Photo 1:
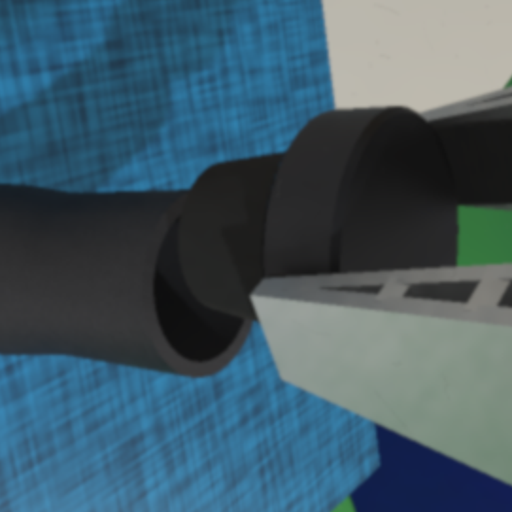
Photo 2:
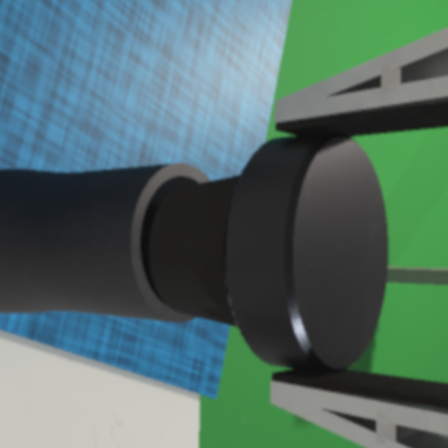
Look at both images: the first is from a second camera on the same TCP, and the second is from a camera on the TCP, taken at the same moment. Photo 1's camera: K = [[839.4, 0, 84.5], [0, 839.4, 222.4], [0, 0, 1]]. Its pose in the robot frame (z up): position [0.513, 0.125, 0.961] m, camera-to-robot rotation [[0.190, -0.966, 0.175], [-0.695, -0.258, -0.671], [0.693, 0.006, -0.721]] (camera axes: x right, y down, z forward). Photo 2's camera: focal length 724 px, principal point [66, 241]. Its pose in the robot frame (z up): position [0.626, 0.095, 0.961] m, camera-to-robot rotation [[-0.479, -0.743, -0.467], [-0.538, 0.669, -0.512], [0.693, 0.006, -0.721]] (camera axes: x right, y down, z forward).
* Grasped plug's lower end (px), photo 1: [224, 235]
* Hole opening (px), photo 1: [205, 283]
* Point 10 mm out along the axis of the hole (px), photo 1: [248, 286]
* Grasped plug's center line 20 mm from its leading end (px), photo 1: [326, 242]
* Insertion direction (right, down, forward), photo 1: [-0.69, -0.01, 0.72]
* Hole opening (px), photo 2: [183, 242]
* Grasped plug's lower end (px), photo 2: [187, 250]
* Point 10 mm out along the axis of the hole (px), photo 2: [220, 243]
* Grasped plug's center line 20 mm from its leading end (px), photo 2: [276, 251]
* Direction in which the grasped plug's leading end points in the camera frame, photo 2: [-0.72, -0.01, 0.69]
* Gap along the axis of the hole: 10.3 mm
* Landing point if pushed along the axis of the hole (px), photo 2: [149, 249]
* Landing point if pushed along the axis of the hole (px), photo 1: [179, 234]
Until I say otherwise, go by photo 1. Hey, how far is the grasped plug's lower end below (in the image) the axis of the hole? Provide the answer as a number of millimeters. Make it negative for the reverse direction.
-9.0
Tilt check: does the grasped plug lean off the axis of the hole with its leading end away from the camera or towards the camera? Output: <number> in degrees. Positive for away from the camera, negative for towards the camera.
-1.5
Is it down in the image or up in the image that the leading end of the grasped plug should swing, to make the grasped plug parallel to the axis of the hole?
Down
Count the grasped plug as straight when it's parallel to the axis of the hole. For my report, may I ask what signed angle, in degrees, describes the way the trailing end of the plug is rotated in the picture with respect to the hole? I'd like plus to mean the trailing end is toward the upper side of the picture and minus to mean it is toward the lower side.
-2.1°
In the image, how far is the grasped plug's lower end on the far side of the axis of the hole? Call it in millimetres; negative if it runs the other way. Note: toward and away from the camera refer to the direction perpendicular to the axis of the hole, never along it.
-8.4
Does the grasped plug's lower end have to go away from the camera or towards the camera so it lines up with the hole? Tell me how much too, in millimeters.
8.4 mm away
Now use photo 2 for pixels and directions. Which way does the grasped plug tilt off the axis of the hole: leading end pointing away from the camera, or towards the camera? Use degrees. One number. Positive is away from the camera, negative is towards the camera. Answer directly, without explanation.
-2.5
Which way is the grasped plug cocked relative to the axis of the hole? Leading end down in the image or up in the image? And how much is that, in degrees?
0.0 degrees
